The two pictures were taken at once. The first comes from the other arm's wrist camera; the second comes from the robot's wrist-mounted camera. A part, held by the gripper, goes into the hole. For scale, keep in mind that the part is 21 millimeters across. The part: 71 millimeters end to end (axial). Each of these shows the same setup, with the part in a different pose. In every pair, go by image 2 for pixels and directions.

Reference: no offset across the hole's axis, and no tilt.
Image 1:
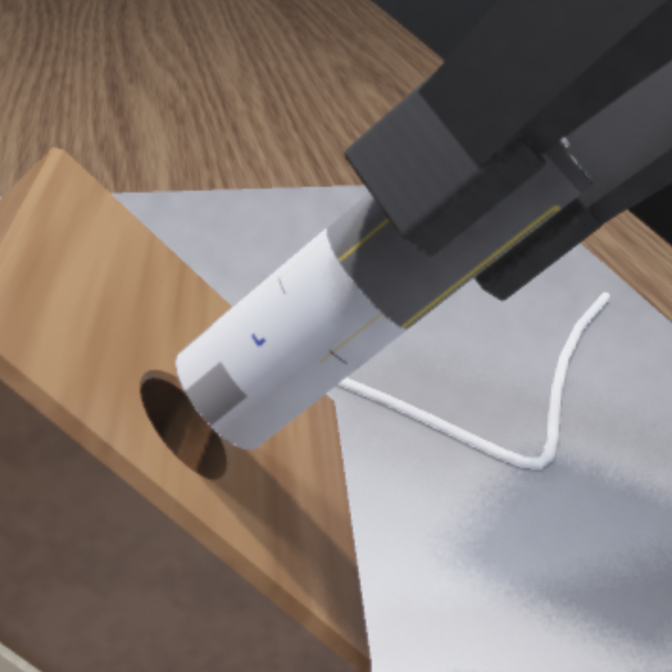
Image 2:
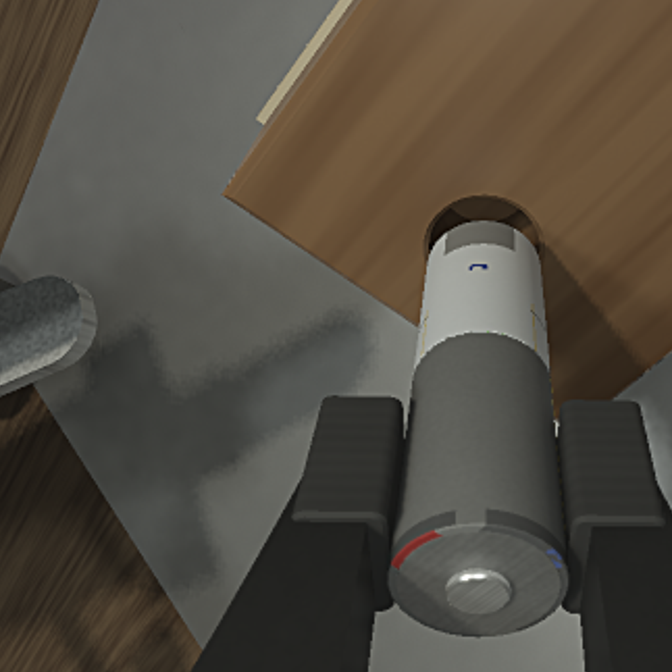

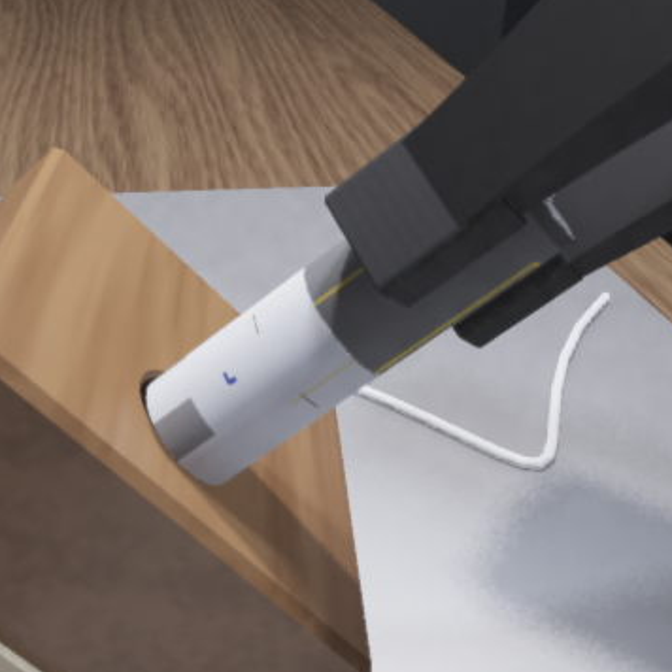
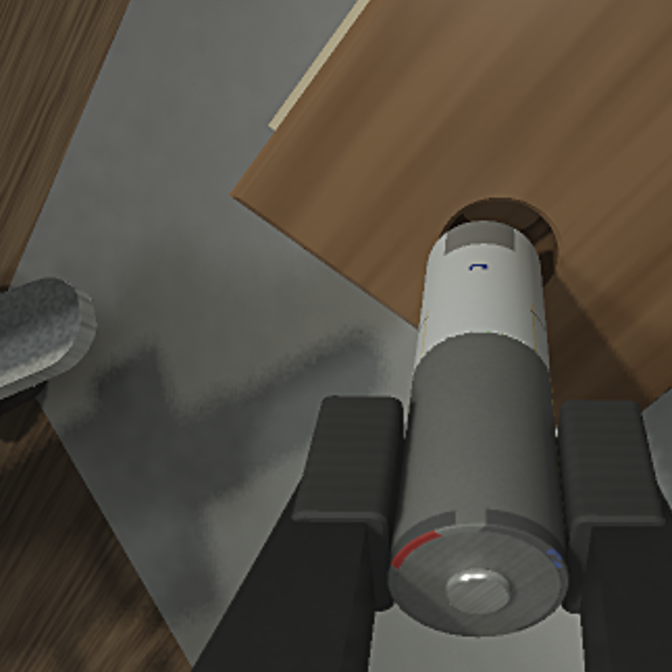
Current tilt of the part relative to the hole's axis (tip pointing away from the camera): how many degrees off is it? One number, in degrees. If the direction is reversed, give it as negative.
-2.8

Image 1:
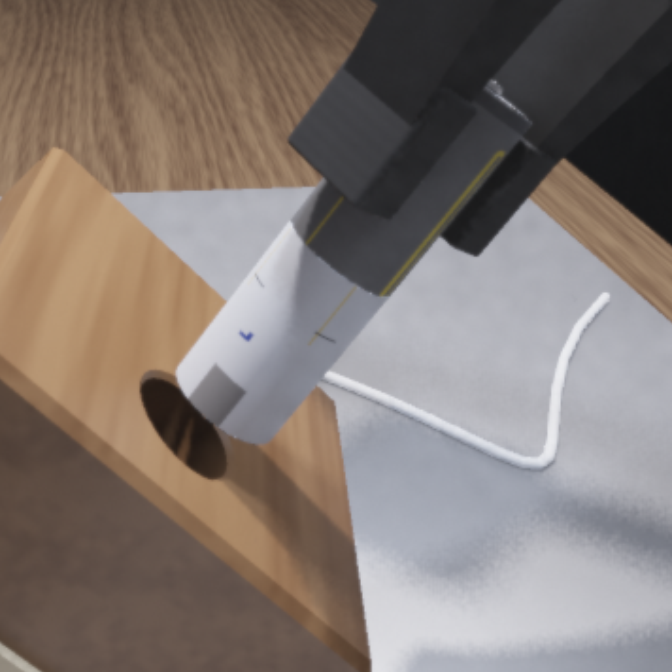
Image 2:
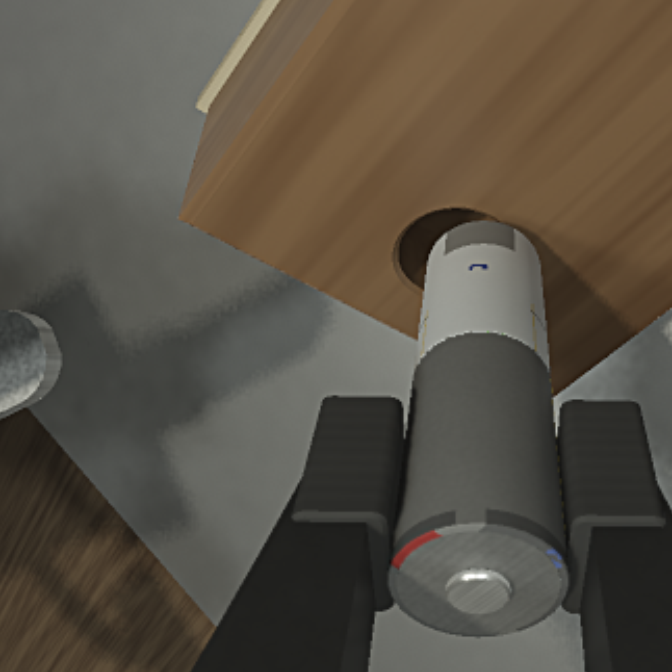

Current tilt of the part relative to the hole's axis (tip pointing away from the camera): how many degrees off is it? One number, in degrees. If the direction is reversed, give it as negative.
10.3

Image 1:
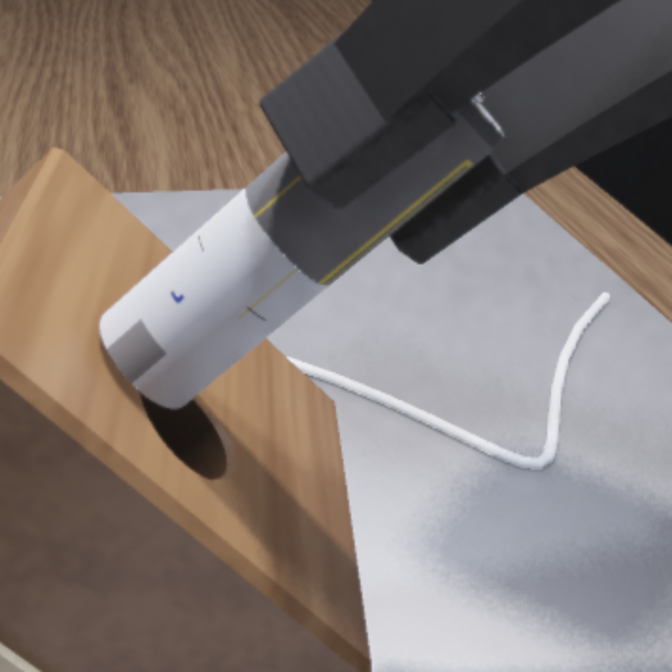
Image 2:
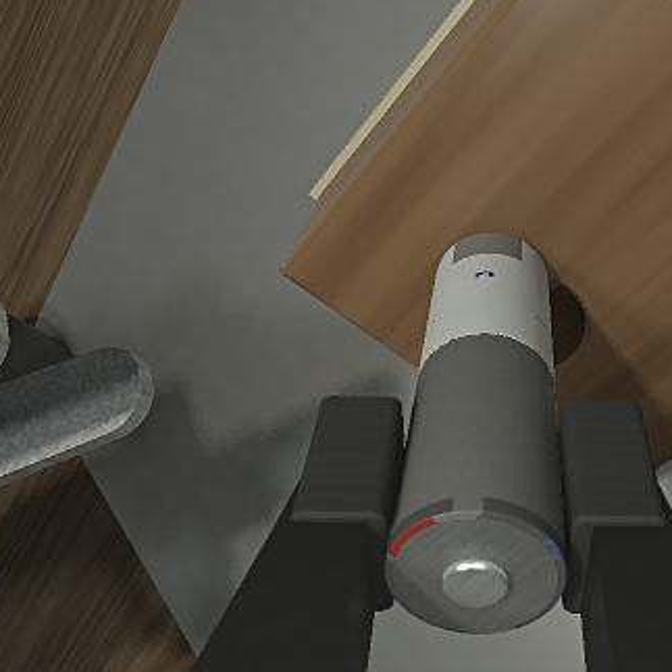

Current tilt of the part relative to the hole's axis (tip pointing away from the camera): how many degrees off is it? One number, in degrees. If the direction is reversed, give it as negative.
0.0
